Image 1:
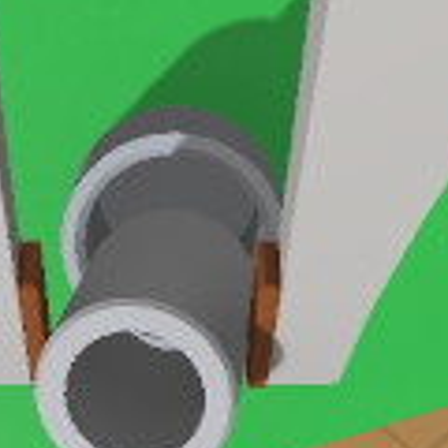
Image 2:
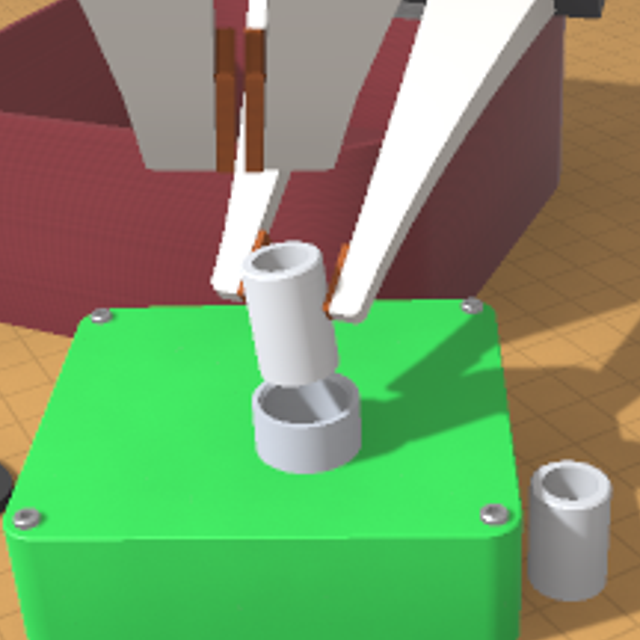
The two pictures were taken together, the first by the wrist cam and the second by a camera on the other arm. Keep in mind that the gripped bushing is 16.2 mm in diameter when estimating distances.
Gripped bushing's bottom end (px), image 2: [299, 365]
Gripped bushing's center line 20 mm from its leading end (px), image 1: [141, 377]
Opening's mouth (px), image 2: [305, 397]
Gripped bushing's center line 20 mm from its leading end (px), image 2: [283, 277]
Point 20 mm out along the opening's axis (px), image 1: [168, 319]
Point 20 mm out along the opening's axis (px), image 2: [299, 312]

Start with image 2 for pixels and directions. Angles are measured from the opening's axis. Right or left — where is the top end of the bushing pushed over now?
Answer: It is pushed over to the left.

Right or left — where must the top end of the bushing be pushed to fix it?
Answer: It must be pushed to the right.

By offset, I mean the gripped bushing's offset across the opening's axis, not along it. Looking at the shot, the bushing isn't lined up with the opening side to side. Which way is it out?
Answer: Left

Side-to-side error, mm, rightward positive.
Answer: -1 mm
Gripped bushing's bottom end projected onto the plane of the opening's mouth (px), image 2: [302, 401]

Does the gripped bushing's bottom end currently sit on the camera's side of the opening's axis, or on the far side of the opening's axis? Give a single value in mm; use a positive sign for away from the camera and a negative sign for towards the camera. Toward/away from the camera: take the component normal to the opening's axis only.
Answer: -2

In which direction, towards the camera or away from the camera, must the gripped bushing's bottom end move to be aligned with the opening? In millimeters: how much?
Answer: Away, 2 mm
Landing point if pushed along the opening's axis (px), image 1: [174, 263]
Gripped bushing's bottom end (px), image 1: [172, 293]
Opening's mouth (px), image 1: [173, 247]

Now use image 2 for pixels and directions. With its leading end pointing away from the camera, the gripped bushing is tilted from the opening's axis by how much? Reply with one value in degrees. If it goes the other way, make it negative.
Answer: -2

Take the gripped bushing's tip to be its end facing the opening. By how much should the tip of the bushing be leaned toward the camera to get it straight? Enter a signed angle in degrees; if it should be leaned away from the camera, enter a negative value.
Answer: -2°

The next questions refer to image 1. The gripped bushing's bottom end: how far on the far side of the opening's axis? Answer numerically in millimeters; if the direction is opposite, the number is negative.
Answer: 2
